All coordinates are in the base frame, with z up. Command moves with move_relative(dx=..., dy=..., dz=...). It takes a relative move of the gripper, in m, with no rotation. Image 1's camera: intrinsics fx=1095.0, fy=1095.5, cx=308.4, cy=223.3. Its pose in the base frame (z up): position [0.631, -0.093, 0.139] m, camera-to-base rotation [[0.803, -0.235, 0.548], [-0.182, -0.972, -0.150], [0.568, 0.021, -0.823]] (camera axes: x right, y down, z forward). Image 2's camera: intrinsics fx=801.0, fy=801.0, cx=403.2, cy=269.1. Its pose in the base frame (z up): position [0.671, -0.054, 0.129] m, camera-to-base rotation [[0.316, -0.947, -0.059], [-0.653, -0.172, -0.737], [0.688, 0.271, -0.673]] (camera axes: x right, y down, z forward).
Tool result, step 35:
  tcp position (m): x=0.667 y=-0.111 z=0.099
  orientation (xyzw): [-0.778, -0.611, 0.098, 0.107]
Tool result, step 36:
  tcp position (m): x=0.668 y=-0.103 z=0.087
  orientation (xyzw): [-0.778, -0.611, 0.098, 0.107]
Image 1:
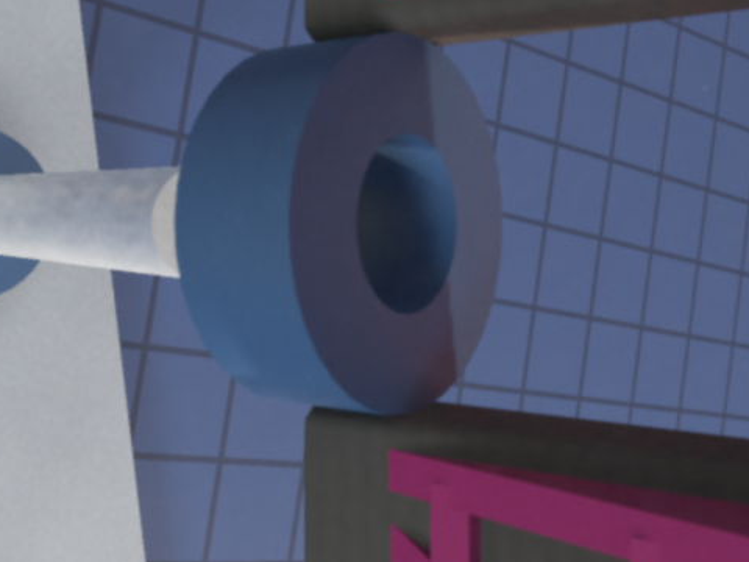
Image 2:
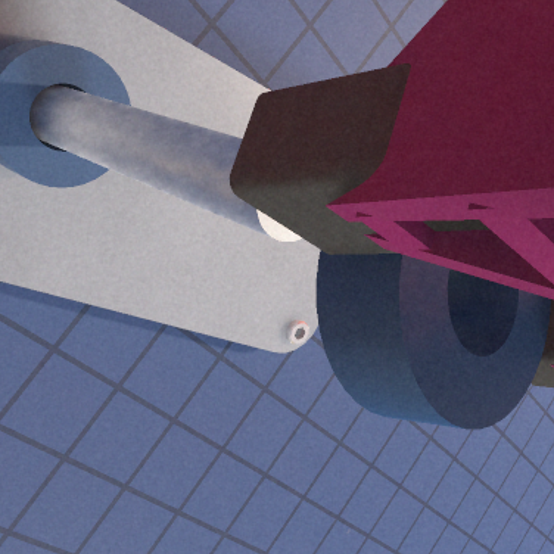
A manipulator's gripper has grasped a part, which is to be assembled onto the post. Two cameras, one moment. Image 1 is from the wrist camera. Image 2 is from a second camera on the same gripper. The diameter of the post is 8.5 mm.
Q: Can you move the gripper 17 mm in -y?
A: move_relative(dx=0.000, dy=-0.017, dz=0.000)

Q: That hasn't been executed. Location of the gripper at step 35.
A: x=0.667 y=-0.111 z=0.099
